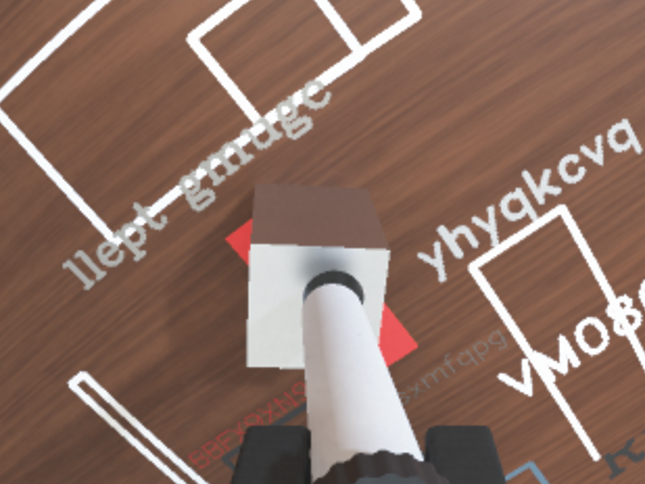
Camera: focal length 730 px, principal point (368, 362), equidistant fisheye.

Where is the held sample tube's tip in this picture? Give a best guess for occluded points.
(331, 313)
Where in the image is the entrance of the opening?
(333, 298)
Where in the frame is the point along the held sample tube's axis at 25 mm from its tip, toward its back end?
(338, 341)
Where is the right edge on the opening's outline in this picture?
(363, 293)
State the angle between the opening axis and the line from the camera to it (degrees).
27
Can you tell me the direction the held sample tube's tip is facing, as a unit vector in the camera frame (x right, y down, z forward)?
[-0.10, -0.31, 0.95]
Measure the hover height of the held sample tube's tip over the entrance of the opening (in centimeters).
1.14
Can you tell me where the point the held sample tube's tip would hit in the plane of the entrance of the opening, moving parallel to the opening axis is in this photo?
(328, 292)
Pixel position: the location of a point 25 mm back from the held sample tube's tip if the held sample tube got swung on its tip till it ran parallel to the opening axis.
(340, 366)
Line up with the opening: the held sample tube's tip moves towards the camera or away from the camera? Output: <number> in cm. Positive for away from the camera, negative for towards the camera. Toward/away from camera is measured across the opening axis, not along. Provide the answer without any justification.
+0.19
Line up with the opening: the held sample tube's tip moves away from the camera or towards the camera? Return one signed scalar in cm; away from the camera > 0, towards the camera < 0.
+0.19
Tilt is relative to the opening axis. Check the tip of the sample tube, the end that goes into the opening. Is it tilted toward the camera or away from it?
Away from it
